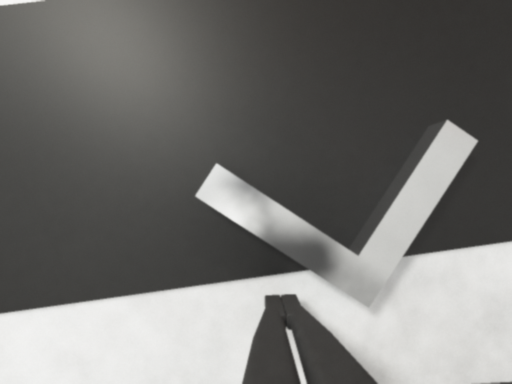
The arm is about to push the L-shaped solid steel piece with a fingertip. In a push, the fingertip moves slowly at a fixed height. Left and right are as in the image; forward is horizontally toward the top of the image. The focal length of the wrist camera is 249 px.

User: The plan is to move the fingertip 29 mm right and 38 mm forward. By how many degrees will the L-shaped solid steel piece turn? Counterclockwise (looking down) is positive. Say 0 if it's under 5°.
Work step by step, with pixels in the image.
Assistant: The push goes from (280, 300) to (325, 242).
In the image, it goes mostly up.
The center of mass is at (344, 218).
The push's line passes through the center of mass.
Pushing up, through the center of mass, slides it with almost no turn.
Answer: 0

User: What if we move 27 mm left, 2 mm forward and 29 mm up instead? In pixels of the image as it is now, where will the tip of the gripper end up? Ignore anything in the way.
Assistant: (237, 322)

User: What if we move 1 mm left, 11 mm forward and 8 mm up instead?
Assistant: (281, 289)

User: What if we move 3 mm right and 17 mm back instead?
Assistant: (284, 326)

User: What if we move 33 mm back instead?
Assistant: (280, 351)
